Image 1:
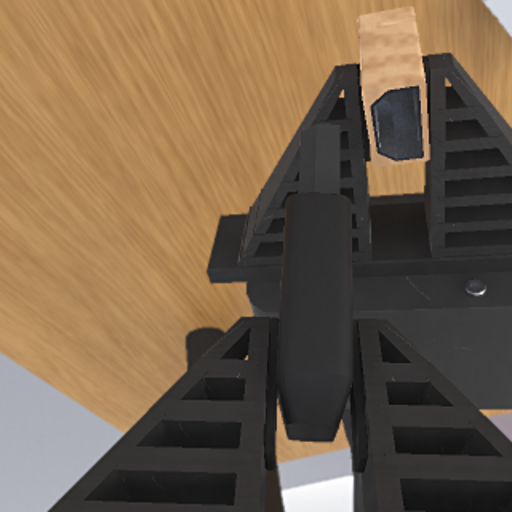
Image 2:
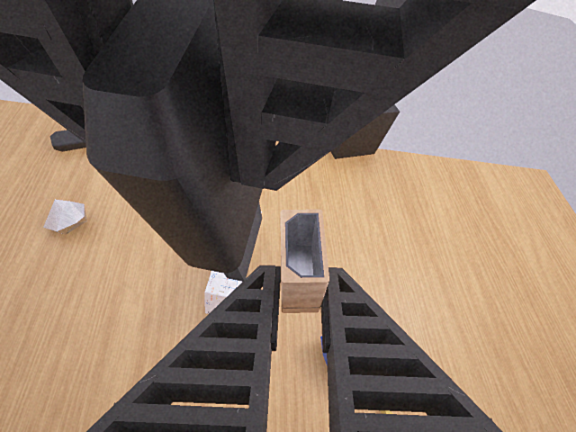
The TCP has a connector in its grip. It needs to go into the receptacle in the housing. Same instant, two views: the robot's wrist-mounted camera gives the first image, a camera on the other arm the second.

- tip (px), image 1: (318, 150)
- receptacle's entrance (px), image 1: (397, 127)
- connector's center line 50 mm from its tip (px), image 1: (312, 415)
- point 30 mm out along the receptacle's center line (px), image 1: (411, 259)
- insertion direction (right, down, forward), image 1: [0.06, -0.79, 0.61]
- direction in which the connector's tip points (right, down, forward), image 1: [0.06, -0.87, 0.49]
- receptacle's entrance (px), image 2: (303, 243)
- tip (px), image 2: (239, 246)
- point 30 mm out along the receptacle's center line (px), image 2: (313, 156)
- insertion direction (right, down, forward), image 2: [-0.02, 0.56, 0.83]
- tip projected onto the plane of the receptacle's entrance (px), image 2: (240, 249)
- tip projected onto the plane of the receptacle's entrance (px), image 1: (318, 144)
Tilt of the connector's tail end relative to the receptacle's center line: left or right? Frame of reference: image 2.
left
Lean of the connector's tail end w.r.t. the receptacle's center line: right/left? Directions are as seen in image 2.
left
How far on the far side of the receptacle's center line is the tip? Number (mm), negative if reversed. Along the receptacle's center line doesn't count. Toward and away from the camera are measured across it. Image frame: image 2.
-0.8
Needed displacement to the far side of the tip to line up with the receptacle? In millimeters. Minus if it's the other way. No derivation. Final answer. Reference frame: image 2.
0.8
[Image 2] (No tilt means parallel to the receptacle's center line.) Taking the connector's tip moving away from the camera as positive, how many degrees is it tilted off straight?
7°
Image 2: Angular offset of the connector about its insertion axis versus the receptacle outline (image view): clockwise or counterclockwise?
clockwise
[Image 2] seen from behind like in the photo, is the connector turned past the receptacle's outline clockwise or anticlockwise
clockwise
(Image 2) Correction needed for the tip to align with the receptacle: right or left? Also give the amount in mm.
right, 15.4 mm
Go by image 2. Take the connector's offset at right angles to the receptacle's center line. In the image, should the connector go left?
No
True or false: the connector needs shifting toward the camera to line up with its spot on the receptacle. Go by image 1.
True
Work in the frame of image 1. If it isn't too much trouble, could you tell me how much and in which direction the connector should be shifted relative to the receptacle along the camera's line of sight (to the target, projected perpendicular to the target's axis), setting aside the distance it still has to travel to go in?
3.2 mm toward the camera
